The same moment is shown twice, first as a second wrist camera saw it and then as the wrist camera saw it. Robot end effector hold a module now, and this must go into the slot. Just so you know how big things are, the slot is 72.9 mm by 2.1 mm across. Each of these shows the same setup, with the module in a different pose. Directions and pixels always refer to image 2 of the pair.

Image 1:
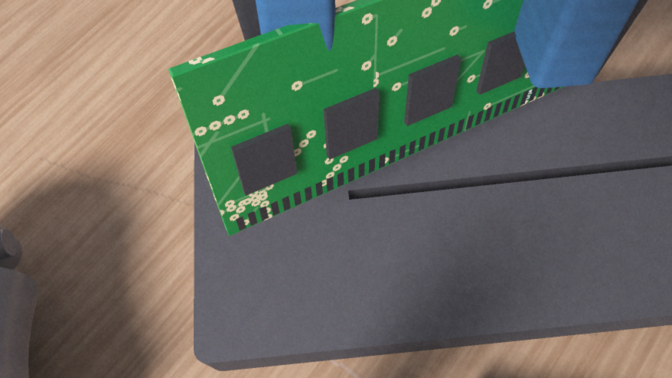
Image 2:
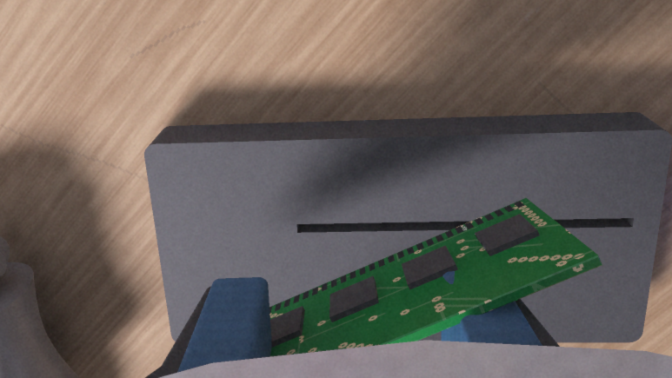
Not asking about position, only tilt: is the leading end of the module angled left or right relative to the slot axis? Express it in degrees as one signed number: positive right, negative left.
-3
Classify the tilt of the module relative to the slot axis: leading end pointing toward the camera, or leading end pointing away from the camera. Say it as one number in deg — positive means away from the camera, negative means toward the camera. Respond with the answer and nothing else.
11
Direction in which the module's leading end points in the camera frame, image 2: [0.04, -0.17, 0.99]
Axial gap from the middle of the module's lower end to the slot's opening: 19 mm

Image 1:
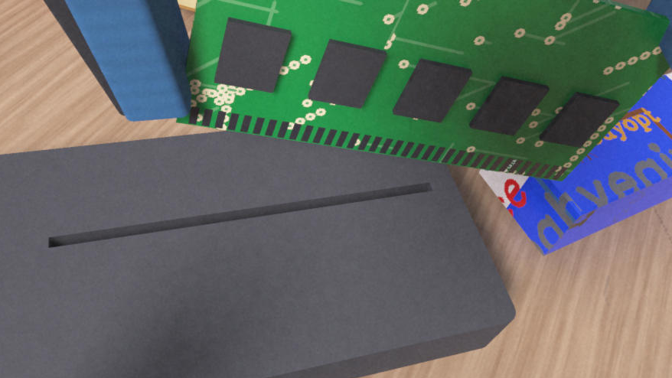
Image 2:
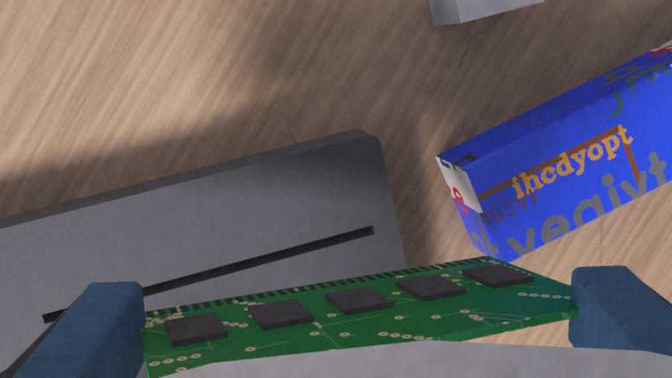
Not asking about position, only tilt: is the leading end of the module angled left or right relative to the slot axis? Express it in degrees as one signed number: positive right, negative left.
-11
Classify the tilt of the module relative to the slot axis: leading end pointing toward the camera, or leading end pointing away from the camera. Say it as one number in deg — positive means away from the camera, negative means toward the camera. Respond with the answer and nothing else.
3
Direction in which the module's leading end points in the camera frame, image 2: [-0.32, -0.07, 0.95]
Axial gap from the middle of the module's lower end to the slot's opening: 17 mm

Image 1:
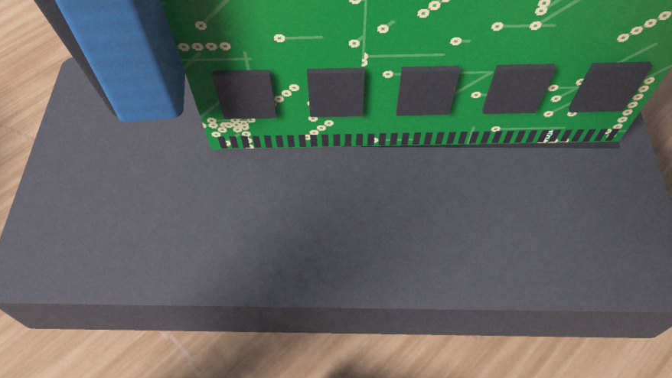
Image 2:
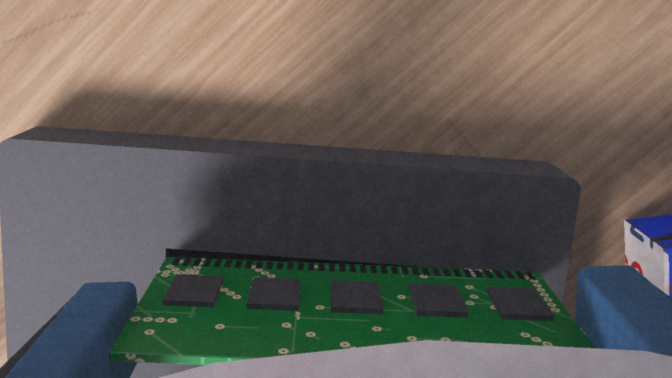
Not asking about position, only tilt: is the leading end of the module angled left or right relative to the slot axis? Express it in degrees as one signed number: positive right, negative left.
0
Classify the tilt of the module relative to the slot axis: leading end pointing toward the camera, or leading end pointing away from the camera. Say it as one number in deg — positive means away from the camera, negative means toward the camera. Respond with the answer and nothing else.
-1
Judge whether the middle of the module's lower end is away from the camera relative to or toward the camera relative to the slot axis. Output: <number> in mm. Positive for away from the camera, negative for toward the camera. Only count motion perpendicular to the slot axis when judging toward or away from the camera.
0
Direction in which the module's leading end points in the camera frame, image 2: [0.02, -0.24, 0.97]
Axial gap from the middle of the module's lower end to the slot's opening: 0 mm
